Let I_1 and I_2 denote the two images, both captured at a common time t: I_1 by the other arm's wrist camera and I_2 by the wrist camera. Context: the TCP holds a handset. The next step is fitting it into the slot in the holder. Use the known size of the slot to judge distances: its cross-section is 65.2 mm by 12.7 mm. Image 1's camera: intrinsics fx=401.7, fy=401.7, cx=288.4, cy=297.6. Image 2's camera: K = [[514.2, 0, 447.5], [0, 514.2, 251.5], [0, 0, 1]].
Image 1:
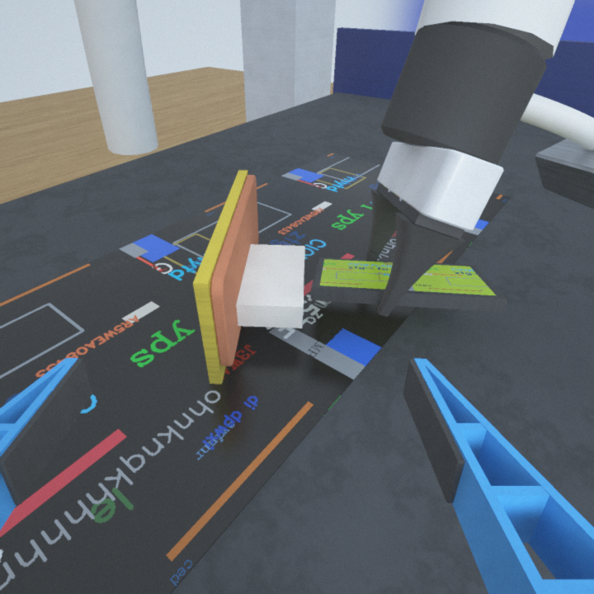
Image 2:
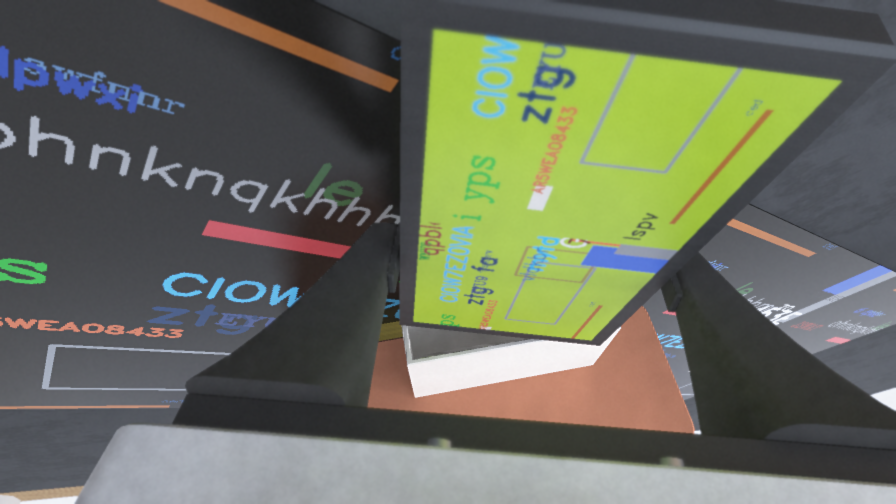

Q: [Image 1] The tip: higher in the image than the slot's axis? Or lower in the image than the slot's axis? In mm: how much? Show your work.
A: Tip at x=314, y=276, slot at x=303, y=283
Gap along the axis ≈ 6.7 mm
Pushed straight in, it lands at x=304, y=276
Its miss has a component of 7.3 px up in the image
Scale that way ≈ 1.54 px/mm
Offset = 7.3 / 1.54 = 4.7 mm
=> higher, 4.7 mm

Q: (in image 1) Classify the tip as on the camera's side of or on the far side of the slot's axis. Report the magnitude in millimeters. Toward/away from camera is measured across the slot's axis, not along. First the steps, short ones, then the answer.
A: Image 1: tip at x=314, y=276, slot at x=303, y=283
Image 2: tip at x=500, y=324, slot at x=510, y=322
Let g be the gap along the axis, d the offset away from image 1's camera, and s the offset downward in image 1
s ≈ -4.7 mm
In image 1 it looks 6.7 mm out along the axis: 1.0 g = 6.7
In image 2 it looks -2.8 mm across the axis (right is positive): -0.99 d + 0.14 s = -2.8
Solving: g = 6.7 mm, d = 2.2 mm
=> far side, 2.2 mm

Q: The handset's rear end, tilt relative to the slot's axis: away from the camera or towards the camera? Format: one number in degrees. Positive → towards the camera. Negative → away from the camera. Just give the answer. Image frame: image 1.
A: 5

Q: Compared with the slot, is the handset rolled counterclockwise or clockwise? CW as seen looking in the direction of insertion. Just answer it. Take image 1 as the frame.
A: clockwise

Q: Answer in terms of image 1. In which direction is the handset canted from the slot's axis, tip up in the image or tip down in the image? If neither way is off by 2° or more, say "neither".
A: neither

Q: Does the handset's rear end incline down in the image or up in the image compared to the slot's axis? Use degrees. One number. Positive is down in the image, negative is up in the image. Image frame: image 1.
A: 1

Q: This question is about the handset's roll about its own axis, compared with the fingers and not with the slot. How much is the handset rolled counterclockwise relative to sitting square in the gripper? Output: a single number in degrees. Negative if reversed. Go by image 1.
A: 0
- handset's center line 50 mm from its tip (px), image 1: x=392, y=280
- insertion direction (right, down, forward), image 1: [-1.00, -0.03, 0.03]
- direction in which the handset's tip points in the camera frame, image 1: [-0.99, -0.06, 0.12]
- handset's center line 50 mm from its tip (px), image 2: x=539, y=241
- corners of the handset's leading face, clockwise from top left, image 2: x=405, y=305, x=594, y=325, x=595, y=343, x=403, y=323
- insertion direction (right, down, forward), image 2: [0.01, 0.50, 0.86]
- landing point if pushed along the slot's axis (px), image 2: x=498, y=332
